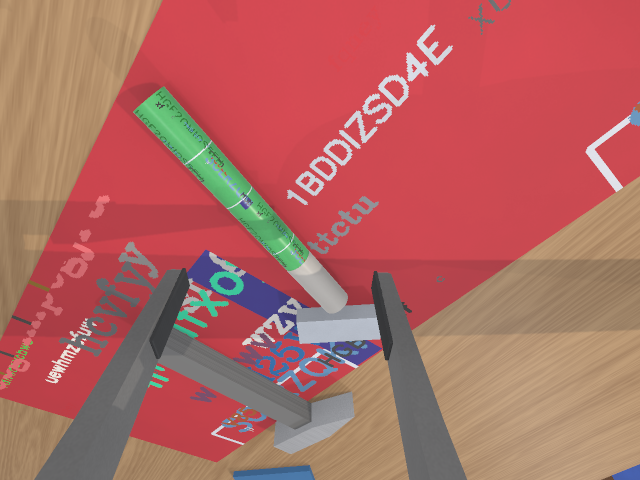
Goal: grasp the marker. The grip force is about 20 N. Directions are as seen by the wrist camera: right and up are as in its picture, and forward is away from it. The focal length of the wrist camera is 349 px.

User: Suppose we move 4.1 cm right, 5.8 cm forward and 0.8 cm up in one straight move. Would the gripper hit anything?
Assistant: Yes
